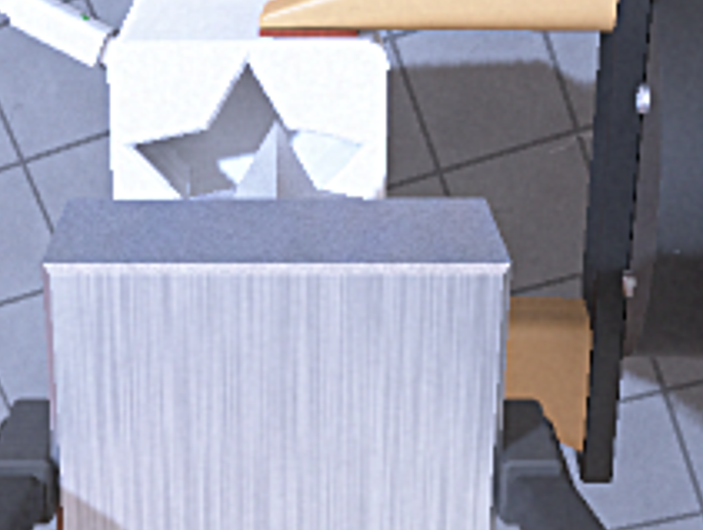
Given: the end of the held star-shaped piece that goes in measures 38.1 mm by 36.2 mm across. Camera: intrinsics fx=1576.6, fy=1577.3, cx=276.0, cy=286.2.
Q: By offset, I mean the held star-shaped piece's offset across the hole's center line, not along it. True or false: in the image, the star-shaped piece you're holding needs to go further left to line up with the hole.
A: True
